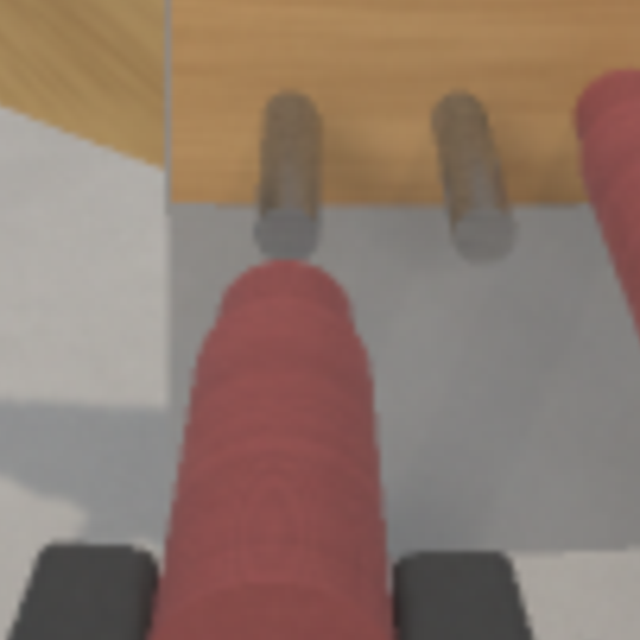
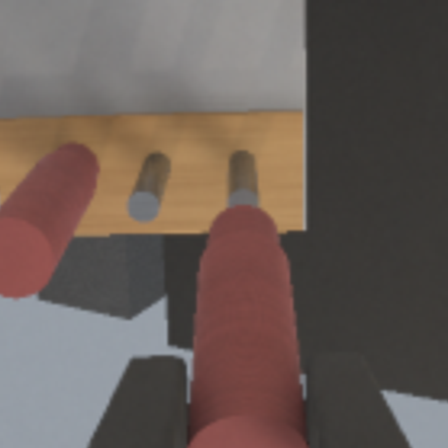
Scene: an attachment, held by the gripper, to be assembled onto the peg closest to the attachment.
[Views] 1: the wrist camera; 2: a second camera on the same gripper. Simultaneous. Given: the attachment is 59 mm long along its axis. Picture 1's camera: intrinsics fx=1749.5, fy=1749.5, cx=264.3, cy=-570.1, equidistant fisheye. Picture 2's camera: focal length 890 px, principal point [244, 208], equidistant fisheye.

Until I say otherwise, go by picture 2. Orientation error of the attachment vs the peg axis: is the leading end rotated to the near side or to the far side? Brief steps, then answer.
If it were straight, the attachment would be seen about 19° from end-on
It's seen about 26° from end-on
Its tail end leans 26 - 19 = 7° to the far side, so its leading end points to the near side
=> near side
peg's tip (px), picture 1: [287, 235]
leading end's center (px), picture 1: [285, 319]
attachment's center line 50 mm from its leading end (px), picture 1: [274, 604]
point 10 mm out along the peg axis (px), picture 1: [285, 281]
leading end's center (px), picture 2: [243, 235]
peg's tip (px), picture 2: [243, 205]
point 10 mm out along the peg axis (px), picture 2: [243, 221]
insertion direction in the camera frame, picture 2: [-0.01, -0.30, 0.95]
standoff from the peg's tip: 17.5 mm
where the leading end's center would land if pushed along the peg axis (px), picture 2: [242, 205]
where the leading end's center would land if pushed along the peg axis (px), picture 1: [287, 235]
